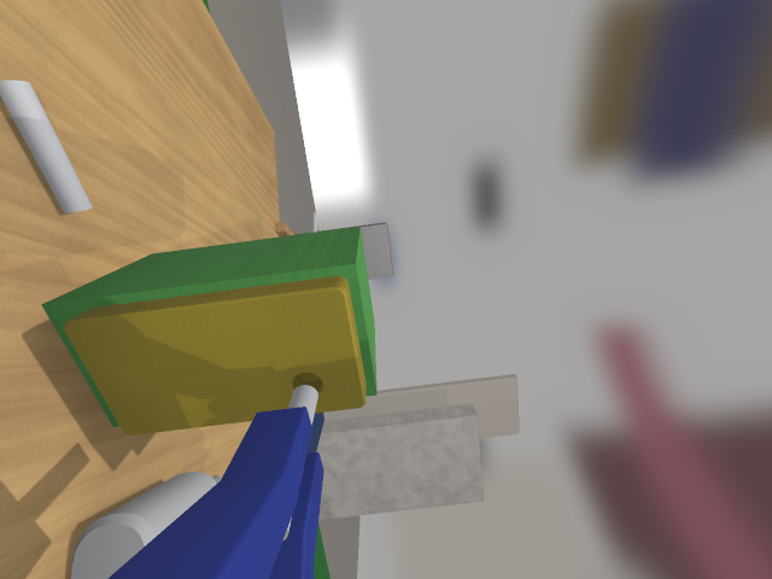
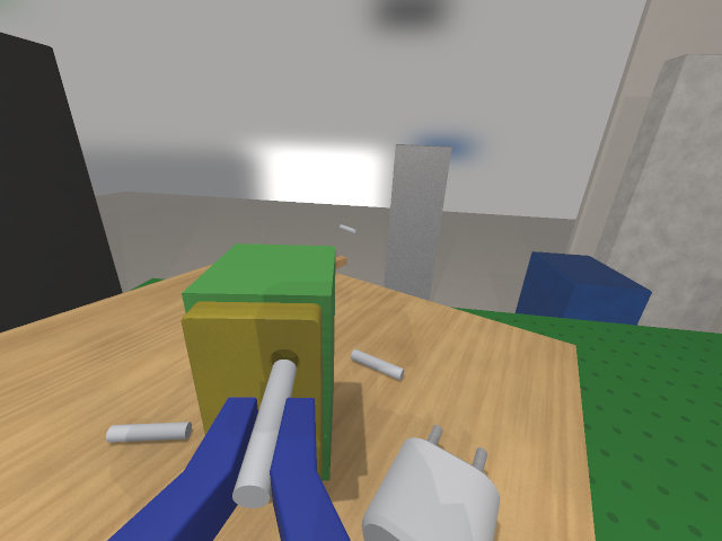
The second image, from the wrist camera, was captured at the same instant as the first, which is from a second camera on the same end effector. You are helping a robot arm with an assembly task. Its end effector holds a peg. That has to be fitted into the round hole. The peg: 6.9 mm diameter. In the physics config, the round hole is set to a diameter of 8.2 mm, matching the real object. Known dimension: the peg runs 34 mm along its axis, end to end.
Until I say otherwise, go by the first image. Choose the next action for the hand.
It's lined up and straight, so push it straight in.
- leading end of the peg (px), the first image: (305, 395)
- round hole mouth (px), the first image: (307, 386)
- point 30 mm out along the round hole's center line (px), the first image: (278, 491)
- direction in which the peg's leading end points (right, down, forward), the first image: [-0.02, -0.38, 0.93]
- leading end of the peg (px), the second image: (284, 368)
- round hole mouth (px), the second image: (284, 361)
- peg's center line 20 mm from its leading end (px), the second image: (268, 430)
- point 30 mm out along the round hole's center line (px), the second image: (257, 460)
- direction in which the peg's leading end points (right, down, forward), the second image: [-0.03, -0.38, 0.92]
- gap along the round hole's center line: 3.0 mm
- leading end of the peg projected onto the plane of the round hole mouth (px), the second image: (286, 361)
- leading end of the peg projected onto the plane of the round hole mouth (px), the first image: (307, 387)
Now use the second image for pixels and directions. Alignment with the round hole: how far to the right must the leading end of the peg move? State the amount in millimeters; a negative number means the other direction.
-0.5
